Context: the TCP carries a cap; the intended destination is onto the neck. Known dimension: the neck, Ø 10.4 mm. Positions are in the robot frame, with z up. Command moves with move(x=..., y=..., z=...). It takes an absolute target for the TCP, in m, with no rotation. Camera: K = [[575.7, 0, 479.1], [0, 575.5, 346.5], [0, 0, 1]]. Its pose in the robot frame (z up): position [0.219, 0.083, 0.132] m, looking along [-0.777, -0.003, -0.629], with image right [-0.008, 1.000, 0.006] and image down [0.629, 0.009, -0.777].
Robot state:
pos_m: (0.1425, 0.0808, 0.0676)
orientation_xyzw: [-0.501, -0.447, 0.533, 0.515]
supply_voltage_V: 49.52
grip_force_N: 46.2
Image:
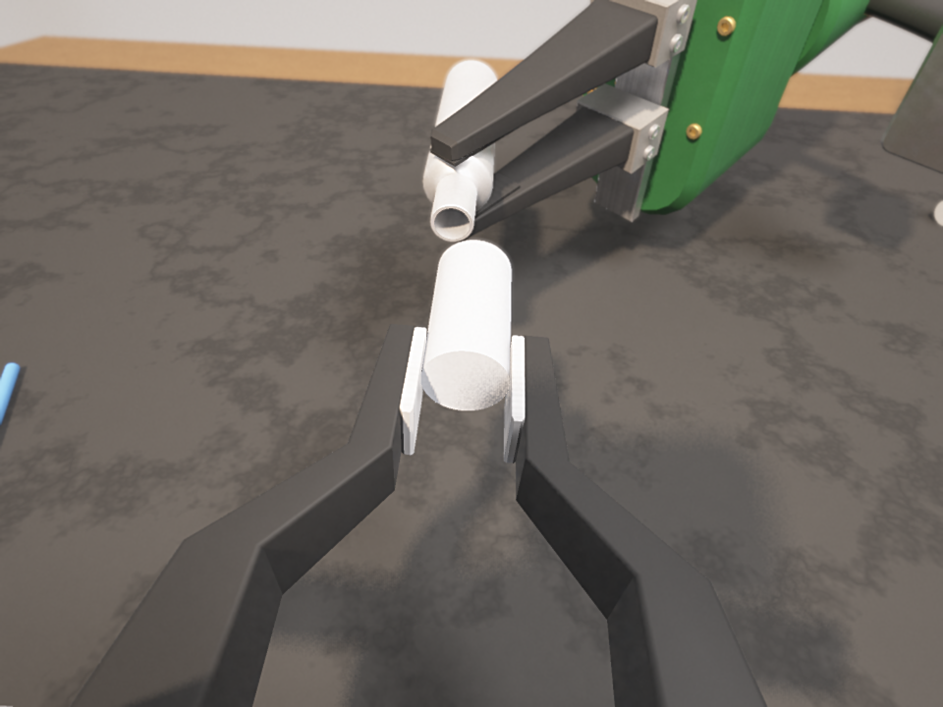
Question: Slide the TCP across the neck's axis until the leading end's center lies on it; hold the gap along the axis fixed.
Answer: move(x=0.1417, y=0.0740, z=0.0617)

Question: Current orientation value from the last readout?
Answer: [-0.501, -0.447, 0.533, 0.515]

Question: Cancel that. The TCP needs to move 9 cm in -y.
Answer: move(x=0.1425, y=-0.0092, z=0.0676)
